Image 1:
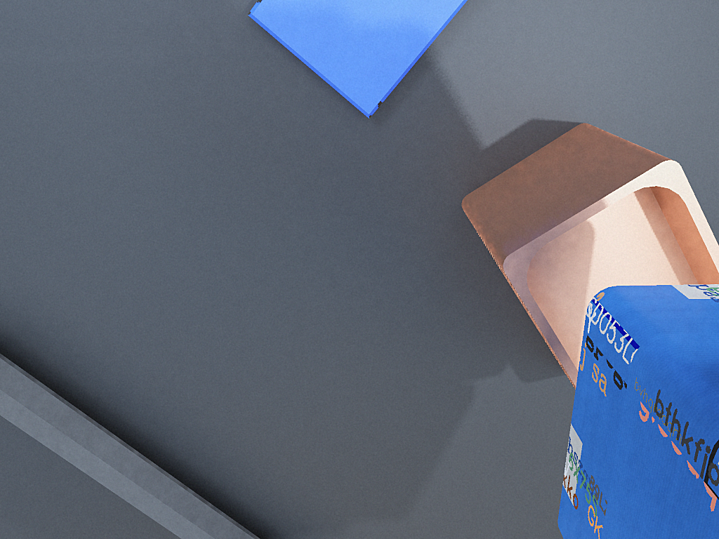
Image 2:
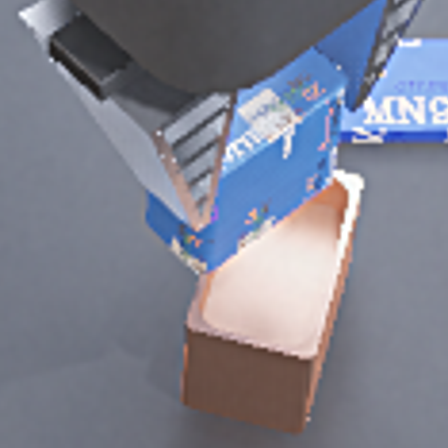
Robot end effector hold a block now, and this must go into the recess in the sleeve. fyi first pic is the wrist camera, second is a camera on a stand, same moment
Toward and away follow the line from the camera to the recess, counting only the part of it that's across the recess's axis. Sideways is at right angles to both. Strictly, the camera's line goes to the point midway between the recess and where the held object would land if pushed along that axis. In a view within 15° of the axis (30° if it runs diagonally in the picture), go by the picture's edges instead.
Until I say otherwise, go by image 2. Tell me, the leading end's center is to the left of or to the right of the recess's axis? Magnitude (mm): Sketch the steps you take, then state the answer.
Leading end at (240, 198), recess at (276, 250)
Gap along the axis ≈ 16.4 mm
Pushed straight in, it lands at (236, 239)
Its miss has a component of 41.1 px to the left
Scale that way ≈ 4.53 px/mm
Offset = 41.1 / 4.53 = 9.1 mm
Final answer: Left, 9.1 mm

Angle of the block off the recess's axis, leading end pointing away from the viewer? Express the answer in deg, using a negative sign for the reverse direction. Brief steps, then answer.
If it were straight, the block would be seen about 33° from end-on
It's seen about 34° from end-on
Its back end leans 34 - 33 = 1° away from the viewer, so its leading end points toward the viewer
Final answer: -1

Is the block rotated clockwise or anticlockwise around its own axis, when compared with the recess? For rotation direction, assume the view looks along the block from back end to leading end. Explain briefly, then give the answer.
Across its leading end, its midline runs from (210, 170) to (270, 227)
Matched to the recess, that would run from (197, 187) to (283, 209)
So it's rolled about 33° clockwise
Final answer: Clockwise

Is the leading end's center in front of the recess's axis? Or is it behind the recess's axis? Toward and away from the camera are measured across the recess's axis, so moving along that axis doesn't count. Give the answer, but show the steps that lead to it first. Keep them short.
Image 2: leading end at (240, 198), recess at (276, 250)
Image 1: leading end at (643, 419), recess at (651, 332)
Let g be the gap along the axis, d the offset away from image 2's camera, and s the offset to the right in image 2
s ≈ -9.1 mm
In image 2 it looks 10.2 mm out along the axis: 0.54 g + 0.84 d + 0.01 s = 10.2
In image 1 it looks 7.9 mm out along the axis: 0.6 g - 0.79 d + 0.06 s = 7.9
Solving: g = 16.4 mm, d = 1.7 mm
Final answer: Behind
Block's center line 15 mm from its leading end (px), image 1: (700, 493)
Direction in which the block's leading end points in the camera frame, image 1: [-0.03, -0.36, 0.93]
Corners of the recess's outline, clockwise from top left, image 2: (245, 154), (355, 181), (308, 351), (193, 323)
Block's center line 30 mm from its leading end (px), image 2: (248, 117)
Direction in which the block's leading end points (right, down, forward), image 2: [-0.07, 0.61, 0.79]
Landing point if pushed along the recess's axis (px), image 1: (598, 359)
